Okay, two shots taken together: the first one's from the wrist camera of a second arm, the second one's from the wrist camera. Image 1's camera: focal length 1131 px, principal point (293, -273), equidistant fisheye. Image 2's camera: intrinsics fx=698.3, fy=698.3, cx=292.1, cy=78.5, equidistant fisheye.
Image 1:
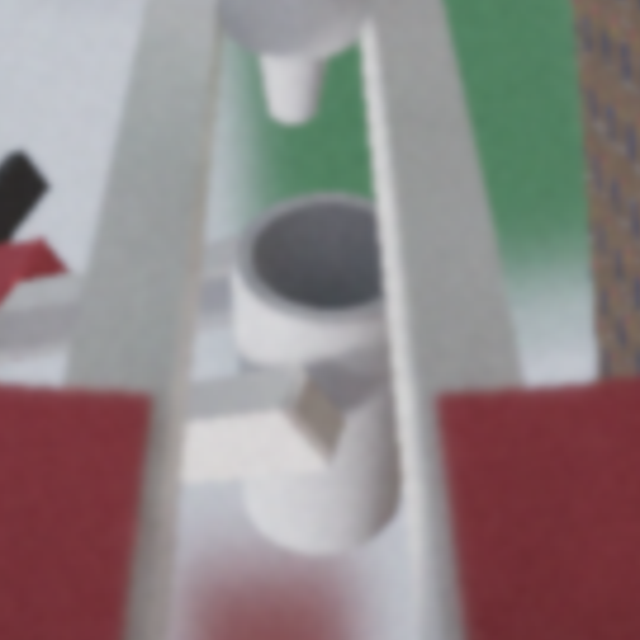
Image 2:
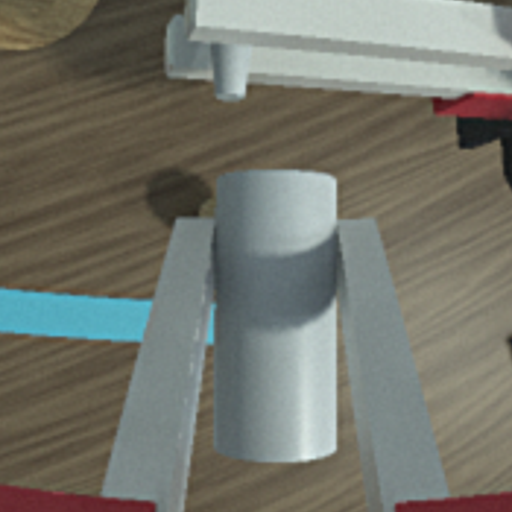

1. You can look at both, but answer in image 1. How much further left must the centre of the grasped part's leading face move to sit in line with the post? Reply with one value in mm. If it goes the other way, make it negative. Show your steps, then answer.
Leading end at (330, 254), post at (293, 108)
Gap along the axis ≈ 12.5 mm
Pushed straight on, it lands at (332, 164)
Its miss has a component of 39.5 px right
Scale that way ≈ 10.03 px/mm
Offset = 39.5 / 10.03 = 3.9 mm
Final answer: 3.9
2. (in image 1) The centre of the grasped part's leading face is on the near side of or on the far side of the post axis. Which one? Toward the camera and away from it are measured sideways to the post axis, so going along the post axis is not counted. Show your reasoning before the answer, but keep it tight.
Image 1: leading end at (330, 254), post at (293, 108)
Image 2: leading end at (276, 178), post at (229, 97)
Let g be the gap along the axis, d the offset away from image 1's camera, and s the offset to the right in image 1
s ≈ 3.9 mm
In image 1 it looks 15.5 mm out along the axis: 0.8 g - 0.61 d + 0.01 s = 15.5
In image 2 it looks 8.1 mm across the axis (right is positive): -0.98 d - 0.2 s = 8.1
Solving: g = 12.4 mm, d = -9.1 mm
Final answer: Near side
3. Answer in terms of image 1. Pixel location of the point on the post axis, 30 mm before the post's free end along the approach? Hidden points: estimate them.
(293, 302)
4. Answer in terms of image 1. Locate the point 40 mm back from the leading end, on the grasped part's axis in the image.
(324, 466)
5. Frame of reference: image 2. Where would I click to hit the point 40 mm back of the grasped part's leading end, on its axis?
(275, 414)
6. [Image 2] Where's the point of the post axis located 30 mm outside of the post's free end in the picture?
(226, 281)
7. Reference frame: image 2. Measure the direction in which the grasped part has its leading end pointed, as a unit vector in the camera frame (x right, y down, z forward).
[0.00, -0.96, 0.29]
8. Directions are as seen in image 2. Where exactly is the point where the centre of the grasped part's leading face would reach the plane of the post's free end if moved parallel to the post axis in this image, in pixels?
(276, 107)
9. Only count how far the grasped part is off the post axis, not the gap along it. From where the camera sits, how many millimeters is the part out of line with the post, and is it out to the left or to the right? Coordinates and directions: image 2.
7.9 mm, to the right
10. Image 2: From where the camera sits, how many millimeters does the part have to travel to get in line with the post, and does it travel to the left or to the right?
7.9 mm, to the left
